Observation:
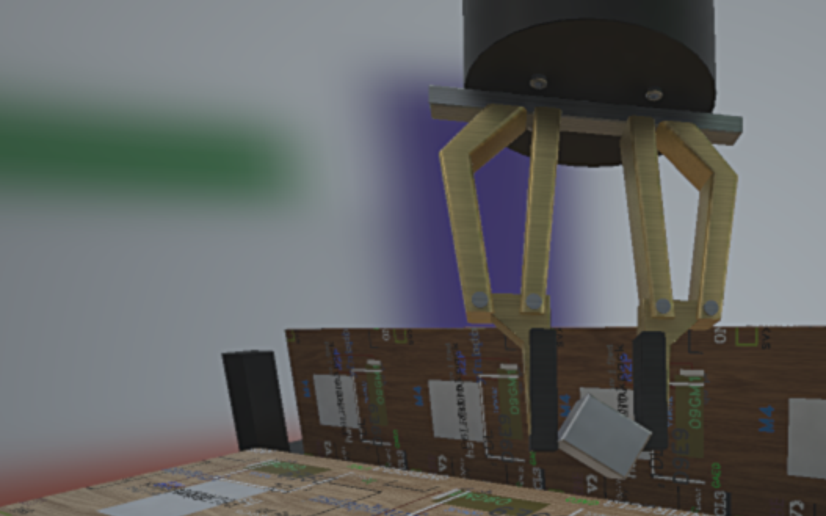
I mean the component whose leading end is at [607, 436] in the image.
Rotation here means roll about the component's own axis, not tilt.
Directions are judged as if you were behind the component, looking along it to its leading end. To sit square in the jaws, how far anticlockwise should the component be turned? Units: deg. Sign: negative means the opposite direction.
-32
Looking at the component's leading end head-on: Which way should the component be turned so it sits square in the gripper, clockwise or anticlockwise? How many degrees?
32 deg anticlockwise
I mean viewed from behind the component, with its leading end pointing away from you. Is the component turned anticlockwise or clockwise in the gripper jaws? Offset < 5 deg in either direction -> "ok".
anticlockwise
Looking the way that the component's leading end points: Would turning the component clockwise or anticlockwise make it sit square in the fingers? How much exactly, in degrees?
32 deg clockwise
